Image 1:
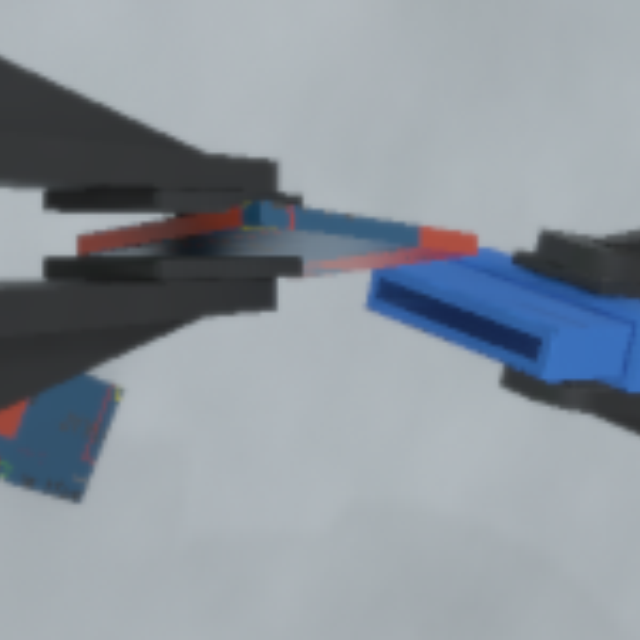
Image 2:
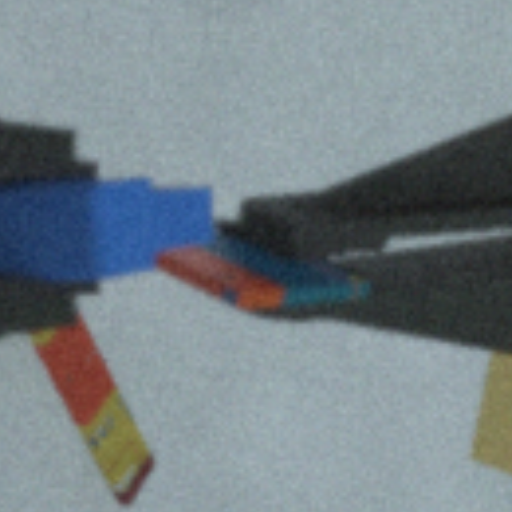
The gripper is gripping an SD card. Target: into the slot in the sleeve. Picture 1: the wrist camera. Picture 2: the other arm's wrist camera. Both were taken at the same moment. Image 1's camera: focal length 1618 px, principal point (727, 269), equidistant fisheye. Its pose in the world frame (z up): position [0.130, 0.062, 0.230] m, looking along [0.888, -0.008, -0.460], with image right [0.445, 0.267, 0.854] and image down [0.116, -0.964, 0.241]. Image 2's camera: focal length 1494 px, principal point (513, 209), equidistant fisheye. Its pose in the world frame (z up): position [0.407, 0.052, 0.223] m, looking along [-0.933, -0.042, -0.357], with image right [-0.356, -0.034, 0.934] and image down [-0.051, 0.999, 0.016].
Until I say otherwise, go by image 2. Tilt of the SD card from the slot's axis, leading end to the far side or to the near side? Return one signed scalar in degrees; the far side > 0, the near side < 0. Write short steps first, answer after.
Leading end at (159, 261)
20 mm back along its center line: (249, 258)
If it were straight, that would be at (240, 246)
The difference has a component of 7.6 px to the near side
At about 6.75 px/mm, that's 7.6 / 6.75 = 1.1 mm
Its tail end leans asin(1.1 / 20) = 3° that way, so its leading end points to the far side
Answer: 3
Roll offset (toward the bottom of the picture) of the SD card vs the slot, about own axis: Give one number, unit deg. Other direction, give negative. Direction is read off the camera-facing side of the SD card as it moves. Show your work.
Across its leading end, its midline runs from (156, 270) to (161, 253)
Matched to the slot, that would run from (159, 270) to (159, 252)
So it's rolled about 22° toward the bottom of the picture
Answer: 22
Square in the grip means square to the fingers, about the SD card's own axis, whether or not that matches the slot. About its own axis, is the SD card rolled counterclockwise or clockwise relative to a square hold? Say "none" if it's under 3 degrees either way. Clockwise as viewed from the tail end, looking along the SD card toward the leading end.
Counterclockwise
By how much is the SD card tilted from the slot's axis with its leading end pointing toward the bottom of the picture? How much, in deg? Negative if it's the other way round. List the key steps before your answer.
Leading end at (159, 261)
20 mm back along its center line: (249, 258)
If it were straight, that would be at (240, 246)
The difference has a component of 12.9 px toward the bottom of the picture
At about 7.76 px/mm, that's 12.9 / 7.76 = 1.7 mm
Its tail end leans asin(1.7 / 20) = 5° that way, so its leading end points toward the top of the picture
Answer: -5
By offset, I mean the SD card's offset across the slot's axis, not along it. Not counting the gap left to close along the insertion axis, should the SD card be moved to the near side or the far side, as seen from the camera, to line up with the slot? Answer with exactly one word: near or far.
near
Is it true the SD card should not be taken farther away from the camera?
Yes
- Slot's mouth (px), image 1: (454, 317)
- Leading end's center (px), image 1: (384, 257)
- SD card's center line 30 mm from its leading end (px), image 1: (179, 232)
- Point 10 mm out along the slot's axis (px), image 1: (393, 318)
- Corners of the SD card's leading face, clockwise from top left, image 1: (297, 260), (477, 234), (478, 255), (298, 279)
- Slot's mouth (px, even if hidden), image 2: (105, 215)
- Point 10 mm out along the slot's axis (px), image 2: (153, 209)
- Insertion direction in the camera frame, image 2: [-0.31, 0.06, -0.95]
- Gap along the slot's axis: 12.3 mm
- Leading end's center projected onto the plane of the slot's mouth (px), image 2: (101, 272)
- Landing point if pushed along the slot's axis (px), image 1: (460, 260)
